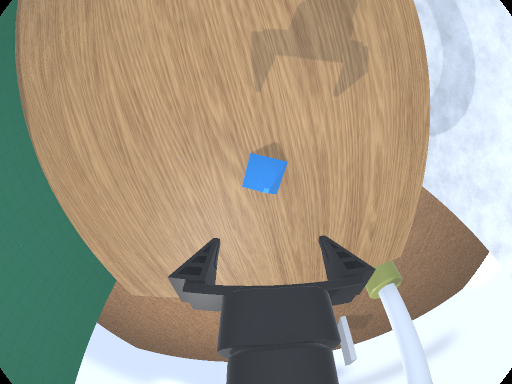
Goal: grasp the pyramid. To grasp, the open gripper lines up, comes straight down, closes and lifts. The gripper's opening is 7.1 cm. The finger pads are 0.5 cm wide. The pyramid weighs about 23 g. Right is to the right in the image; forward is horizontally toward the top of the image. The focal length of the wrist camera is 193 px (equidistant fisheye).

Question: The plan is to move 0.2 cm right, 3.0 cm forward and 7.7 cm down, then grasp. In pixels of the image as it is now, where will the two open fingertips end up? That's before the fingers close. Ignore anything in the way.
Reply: [231, 161] and [304, 161]

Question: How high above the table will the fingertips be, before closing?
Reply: 2.4 cm

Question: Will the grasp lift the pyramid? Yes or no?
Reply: No

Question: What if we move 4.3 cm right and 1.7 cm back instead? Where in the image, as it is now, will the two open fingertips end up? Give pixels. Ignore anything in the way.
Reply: [279, 256] and [361, 249]

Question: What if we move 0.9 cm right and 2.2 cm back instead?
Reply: [235, 261] and [323, 257]
